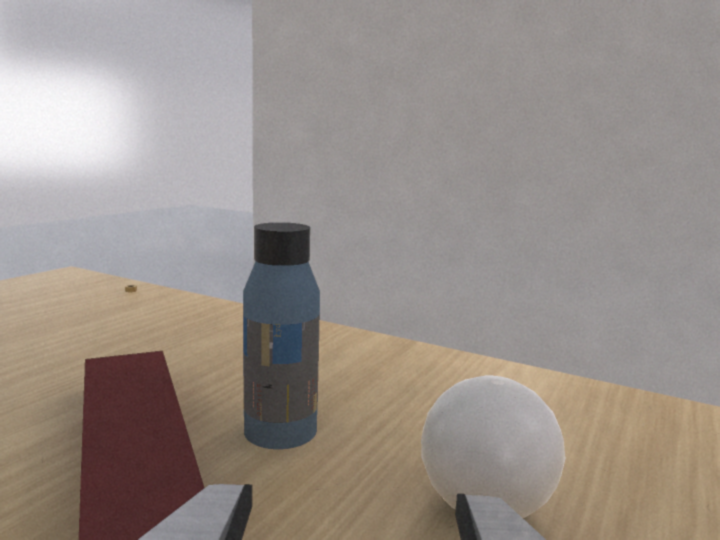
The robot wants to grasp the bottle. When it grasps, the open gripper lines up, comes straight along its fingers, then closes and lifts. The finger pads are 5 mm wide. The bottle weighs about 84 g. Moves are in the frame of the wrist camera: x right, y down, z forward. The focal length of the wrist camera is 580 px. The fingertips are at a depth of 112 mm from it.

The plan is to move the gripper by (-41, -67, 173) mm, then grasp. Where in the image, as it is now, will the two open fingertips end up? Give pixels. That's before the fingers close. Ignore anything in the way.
(234, 221) and (314, 225)

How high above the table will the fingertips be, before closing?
115 mm

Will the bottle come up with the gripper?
No.

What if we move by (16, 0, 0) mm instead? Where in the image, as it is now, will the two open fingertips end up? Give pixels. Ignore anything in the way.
(334, 496) and (537, 505)

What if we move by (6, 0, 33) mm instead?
(301, 443) and (457, 450)

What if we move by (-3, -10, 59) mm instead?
(280, 382) and (413, 388)

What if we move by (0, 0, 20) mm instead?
(269, 460) and (441, 467)

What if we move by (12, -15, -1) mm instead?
(313, 418) and (518, 427)
